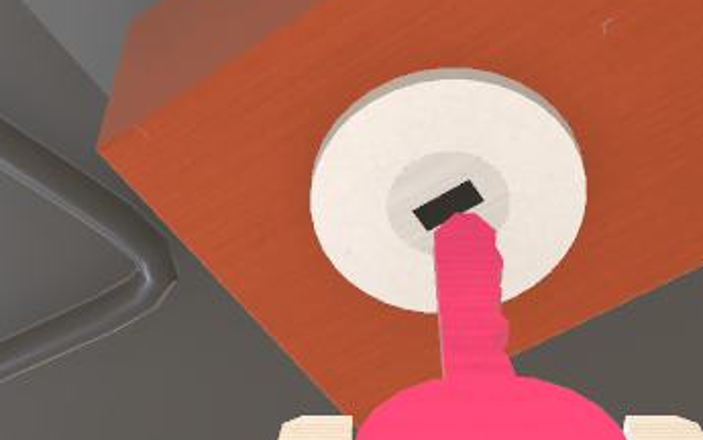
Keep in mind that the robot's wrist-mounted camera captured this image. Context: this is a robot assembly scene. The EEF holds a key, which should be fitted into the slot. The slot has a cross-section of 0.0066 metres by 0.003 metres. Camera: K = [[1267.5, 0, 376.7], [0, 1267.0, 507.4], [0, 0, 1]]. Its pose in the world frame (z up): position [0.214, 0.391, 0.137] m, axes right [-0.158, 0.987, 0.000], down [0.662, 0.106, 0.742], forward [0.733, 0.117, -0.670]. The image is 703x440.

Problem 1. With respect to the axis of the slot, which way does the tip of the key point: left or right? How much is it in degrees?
Left, 1°
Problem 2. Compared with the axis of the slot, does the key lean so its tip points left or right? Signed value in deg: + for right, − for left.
-1
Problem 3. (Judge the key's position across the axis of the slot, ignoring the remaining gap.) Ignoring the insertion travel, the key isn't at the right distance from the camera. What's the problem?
It's too close to the camera.
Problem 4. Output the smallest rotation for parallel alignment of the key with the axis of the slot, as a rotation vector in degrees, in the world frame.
[1, 1, 0]
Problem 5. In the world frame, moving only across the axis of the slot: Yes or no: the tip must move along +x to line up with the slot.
Yes
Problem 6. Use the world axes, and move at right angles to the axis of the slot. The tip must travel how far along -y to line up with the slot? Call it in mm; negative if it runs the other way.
1.0
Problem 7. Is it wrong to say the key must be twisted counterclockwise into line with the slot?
No
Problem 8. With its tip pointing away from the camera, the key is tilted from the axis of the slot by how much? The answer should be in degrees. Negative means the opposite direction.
1
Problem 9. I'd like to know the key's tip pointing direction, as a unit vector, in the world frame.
[0.01, -0.01, -1.00]
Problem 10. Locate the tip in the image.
(464, 224)
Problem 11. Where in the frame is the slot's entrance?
(448, 205)
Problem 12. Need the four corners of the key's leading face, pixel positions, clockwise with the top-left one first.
(455, 212), (475, 212), (473, 235), (454, 235)
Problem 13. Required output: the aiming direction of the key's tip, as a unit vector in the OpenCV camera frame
[-0.02, -0.73, 0.68]
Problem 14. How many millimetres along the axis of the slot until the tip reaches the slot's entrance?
5.5 mm
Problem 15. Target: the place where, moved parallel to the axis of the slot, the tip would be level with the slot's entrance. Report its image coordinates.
(462, 190)
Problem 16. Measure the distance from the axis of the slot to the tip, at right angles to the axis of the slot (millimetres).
2.1 mm
